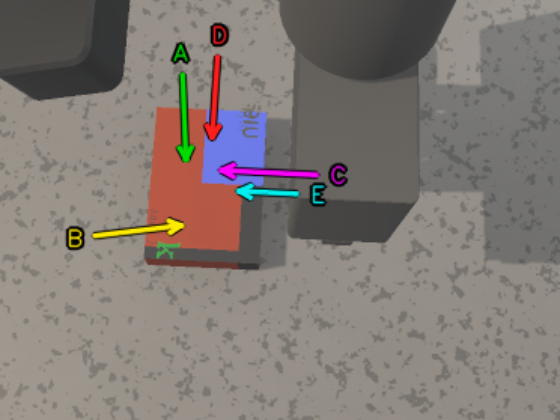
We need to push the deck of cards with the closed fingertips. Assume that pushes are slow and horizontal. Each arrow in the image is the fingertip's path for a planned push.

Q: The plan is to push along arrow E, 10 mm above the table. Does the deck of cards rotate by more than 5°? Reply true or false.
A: false
